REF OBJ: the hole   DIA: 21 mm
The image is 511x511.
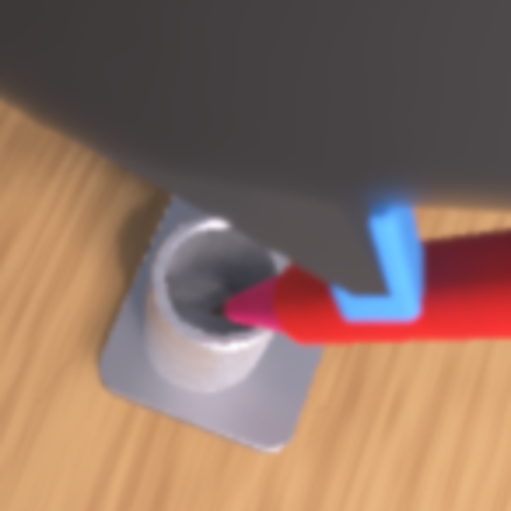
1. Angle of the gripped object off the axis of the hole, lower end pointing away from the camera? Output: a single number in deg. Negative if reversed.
5.8

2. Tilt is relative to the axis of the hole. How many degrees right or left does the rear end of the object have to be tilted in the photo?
27.0° left.

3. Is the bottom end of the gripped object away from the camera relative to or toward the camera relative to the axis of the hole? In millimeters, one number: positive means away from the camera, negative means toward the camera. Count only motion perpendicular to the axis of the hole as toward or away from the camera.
-7.4

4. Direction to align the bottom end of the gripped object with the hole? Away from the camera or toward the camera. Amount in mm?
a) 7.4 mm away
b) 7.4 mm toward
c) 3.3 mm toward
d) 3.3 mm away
a

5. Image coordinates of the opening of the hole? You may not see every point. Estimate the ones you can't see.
[222, 278]

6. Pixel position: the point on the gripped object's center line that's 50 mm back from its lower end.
[404, 292]

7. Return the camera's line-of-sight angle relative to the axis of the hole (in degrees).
22.2°

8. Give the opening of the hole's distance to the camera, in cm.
16.9 cm

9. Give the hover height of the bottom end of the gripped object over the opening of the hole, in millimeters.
2.5 mm

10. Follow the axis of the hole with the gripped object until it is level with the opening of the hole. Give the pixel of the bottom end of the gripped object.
[211, 315]
